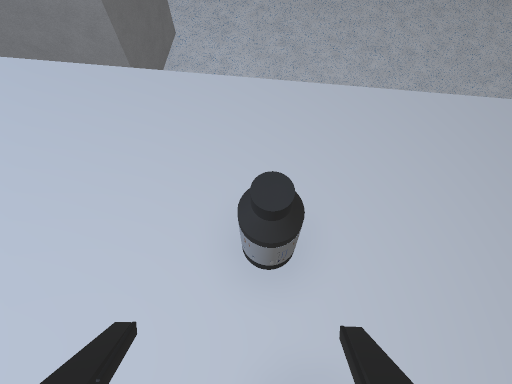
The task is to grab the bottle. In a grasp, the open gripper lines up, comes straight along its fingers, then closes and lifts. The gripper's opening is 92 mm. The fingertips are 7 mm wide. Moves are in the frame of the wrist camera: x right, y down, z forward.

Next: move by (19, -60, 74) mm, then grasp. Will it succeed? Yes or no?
Yes

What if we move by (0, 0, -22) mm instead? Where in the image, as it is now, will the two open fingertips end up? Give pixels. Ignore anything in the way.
(117, 350) and (353, 355)

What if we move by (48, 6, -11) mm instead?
(242, 351) and (461, 356)
